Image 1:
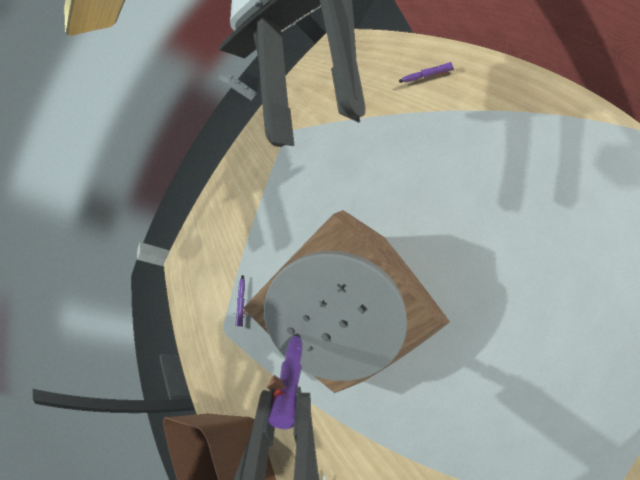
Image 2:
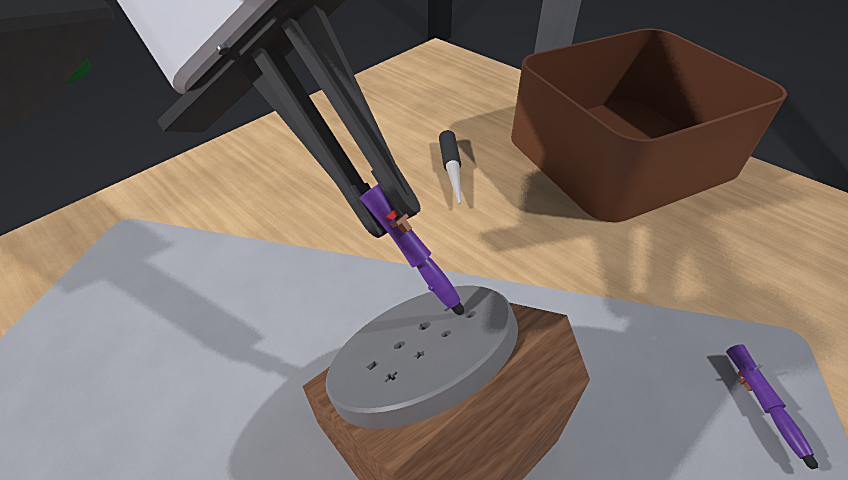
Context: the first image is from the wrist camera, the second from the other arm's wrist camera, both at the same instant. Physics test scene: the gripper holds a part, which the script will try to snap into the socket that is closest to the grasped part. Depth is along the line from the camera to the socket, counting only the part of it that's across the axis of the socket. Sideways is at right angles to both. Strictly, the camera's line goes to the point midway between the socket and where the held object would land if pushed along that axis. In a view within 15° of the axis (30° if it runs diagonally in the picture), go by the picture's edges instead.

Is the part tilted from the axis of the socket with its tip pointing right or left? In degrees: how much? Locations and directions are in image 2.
13 degrees right
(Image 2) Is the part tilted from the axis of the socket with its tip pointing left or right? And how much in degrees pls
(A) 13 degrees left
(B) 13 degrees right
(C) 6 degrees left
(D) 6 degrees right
B
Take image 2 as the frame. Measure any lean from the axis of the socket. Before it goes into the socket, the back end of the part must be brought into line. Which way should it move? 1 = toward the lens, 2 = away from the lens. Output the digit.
1
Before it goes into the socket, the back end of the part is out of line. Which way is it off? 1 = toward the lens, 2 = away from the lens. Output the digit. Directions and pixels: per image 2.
2
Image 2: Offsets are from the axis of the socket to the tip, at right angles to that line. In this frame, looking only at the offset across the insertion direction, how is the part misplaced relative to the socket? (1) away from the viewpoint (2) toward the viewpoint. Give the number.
1
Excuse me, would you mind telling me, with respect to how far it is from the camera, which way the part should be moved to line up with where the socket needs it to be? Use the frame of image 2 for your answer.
Nearer the camera
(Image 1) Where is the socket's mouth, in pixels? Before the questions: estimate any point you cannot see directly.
(290, 331)
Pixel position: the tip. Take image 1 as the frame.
(297, 335)
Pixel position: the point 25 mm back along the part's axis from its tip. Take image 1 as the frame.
(292, 362)
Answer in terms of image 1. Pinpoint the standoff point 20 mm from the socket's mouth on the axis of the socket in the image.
(277, 349)
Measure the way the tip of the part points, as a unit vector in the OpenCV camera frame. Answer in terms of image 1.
[0.00, -0.19, 0.98]
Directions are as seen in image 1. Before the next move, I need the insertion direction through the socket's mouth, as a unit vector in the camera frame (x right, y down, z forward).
[0.23, -0.17, 0.96]
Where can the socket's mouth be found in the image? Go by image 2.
(470, 314)
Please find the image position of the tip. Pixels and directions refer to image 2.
(461, 313)
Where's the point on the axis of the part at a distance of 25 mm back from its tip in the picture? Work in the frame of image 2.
(427, 267)
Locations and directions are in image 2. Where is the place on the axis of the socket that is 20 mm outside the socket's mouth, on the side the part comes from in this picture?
(452, 273)
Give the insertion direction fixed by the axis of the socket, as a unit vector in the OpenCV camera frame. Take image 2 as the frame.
[0.39, 0.88, 0.29]
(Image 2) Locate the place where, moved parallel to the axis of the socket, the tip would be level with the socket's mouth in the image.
(461, 314)
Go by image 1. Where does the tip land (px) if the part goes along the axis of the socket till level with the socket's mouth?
(297, 335)
